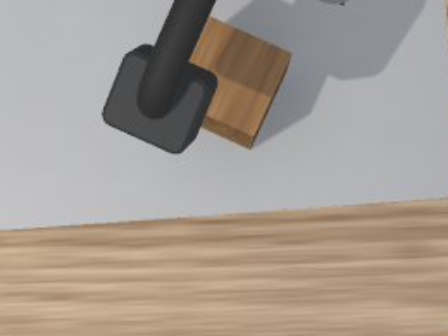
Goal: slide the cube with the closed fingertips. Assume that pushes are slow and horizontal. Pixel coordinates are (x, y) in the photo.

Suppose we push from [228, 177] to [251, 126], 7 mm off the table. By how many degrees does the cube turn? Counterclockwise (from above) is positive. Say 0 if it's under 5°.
16
